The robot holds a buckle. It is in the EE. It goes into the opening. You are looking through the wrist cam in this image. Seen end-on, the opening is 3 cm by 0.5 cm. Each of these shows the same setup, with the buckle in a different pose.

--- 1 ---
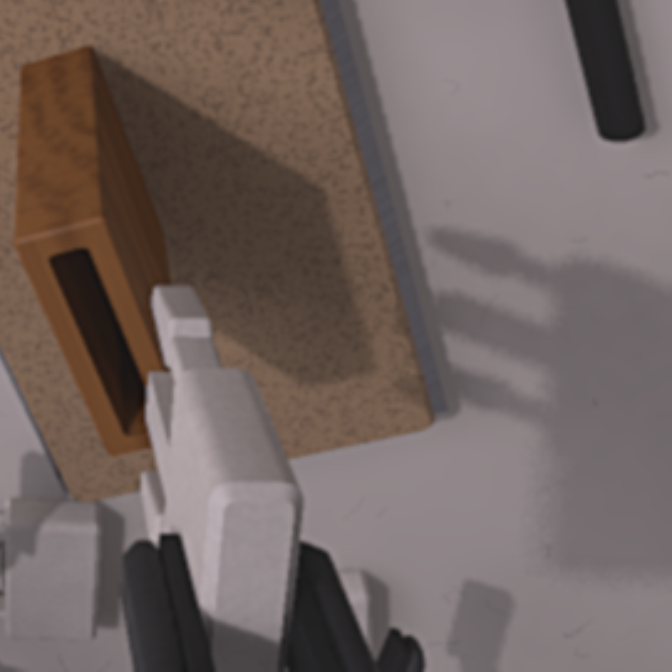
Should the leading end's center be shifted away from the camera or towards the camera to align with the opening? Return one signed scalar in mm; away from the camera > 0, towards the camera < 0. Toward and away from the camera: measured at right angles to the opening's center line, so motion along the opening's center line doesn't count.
+0.9
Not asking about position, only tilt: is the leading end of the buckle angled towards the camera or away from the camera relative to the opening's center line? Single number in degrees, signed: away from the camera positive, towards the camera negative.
+10.8
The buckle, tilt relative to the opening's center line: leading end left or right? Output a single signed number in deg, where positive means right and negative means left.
-4.8
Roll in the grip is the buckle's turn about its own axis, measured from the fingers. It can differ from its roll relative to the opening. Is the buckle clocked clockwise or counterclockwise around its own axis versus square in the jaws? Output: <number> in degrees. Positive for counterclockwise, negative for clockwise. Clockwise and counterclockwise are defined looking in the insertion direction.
0.0
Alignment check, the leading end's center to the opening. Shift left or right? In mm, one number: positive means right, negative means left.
-6.3
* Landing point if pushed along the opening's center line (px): (159, 337)

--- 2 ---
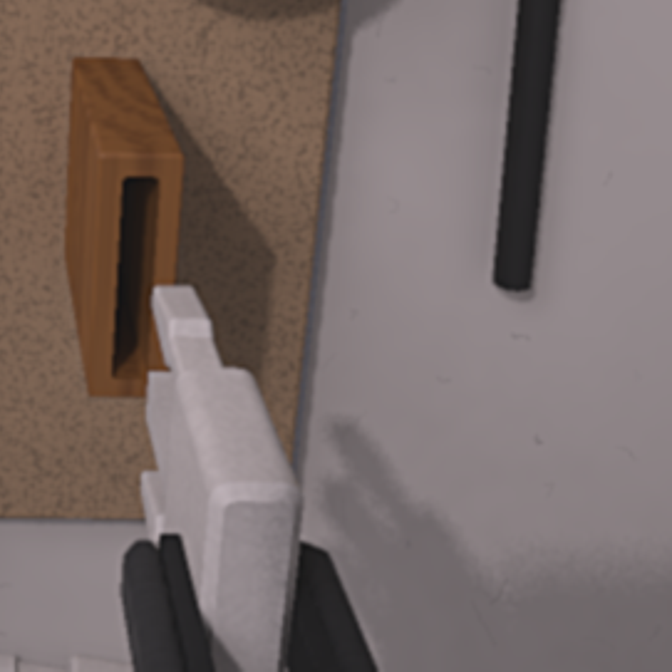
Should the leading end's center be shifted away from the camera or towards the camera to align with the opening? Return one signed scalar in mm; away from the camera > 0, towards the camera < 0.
0.0
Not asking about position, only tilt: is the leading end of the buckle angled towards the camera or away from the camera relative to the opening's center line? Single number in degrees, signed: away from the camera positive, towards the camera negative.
0.0
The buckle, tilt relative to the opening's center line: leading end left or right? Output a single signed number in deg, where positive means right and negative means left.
0.0
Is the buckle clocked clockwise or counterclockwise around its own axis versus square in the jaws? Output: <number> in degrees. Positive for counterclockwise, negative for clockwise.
0.0
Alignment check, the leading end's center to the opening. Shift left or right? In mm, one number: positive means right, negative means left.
0.0
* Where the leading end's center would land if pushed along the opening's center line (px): (135, 280)

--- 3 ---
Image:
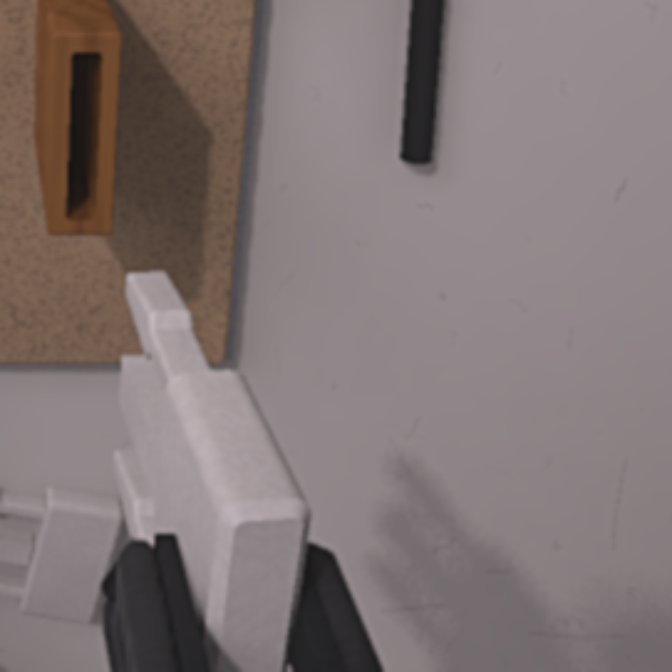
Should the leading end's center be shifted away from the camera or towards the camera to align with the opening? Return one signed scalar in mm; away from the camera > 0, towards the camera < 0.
+0.1
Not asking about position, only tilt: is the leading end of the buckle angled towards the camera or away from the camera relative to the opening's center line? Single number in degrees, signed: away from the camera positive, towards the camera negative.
-3.9
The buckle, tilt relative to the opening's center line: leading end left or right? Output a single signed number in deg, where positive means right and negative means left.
-4.8
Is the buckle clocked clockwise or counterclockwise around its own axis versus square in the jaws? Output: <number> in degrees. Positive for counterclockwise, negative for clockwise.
-0.1
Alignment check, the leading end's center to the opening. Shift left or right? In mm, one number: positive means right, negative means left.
0.0
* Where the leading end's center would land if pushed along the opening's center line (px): (83, 137)

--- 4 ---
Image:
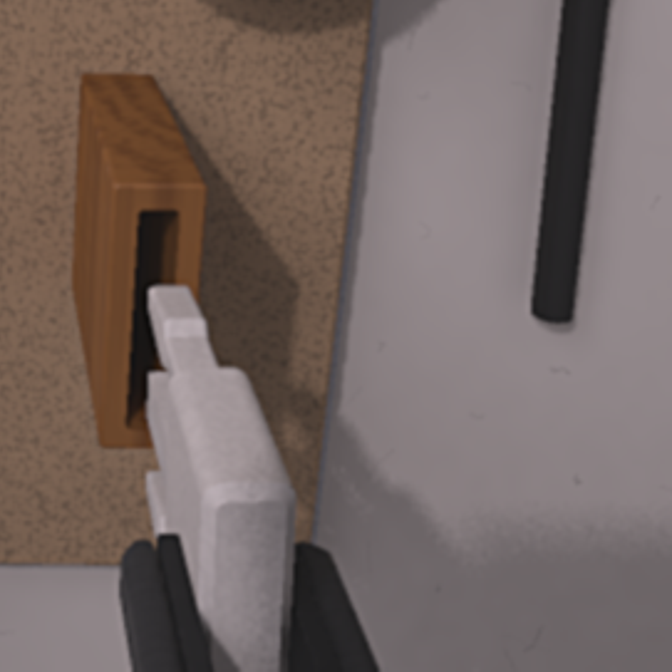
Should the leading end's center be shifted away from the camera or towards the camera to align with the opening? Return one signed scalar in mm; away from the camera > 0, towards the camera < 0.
-1.9
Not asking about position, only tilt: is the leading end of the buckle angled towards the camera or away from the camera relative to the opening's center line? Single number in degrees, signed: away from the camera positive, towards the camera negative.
0.0
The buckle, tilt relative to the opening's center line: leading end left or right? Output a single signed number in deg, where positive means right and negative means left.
0.0
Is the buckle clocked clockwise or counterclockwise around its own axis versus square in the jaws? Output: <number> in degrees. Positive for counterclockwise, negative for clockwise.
+2.6
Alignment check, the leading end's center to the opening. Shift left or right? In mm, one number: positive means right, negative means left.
+0.5
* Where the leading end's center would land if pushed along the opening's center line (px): (151, 337)

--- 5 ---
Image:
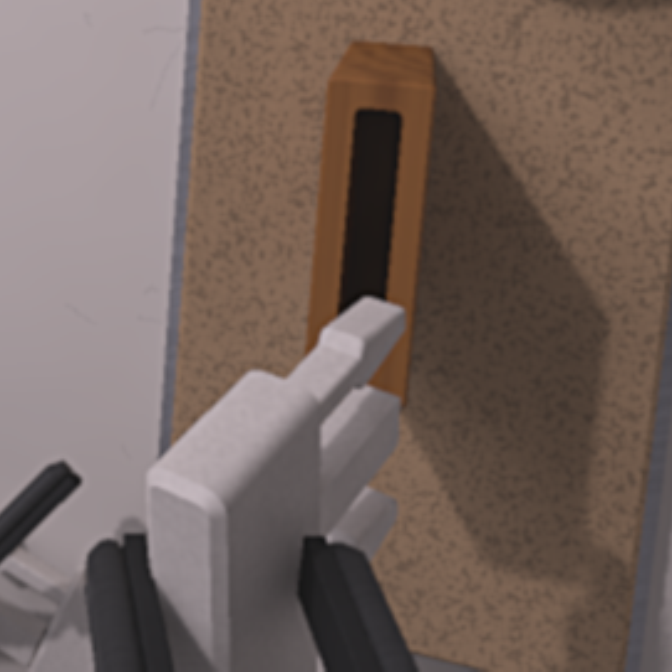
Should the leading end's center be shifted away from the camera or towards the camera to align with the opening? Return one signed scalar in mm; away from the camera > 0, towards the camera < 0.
-16.0
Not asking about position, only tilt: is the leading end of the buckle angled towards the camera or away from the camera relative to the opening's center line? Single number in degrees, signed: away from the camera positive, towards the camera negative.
-15.8
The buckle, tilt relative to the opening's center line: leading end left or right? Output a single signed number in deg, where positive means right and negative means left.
+19.8
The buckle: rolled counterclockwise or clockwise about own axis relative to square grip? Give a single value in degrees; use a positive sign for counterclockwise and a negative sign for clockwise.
+7.5
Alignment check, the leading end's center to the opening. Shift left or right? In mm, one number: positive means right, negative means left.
-3.5
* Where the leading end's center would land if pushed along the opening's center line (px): (382, 390)

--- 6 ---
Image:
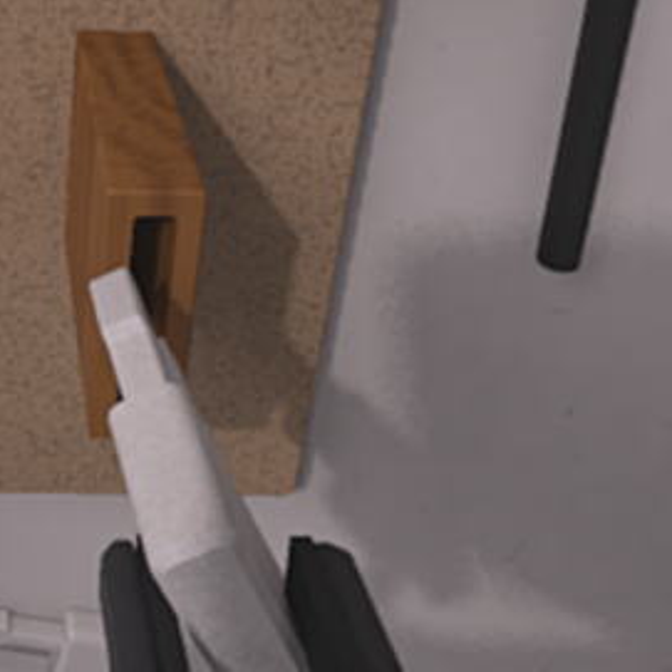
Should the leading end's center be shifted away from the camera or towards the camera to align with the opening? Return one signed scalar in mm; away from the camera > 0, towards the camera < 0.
+0.1
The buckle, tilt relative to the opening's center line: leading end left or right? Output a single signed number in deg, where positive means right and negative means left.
-5.3
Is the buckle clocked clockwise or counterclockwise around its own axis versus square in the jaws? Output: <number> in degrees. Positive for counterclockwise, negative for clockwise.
+26.6
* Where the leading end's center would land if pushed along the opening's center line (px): (145, 323)
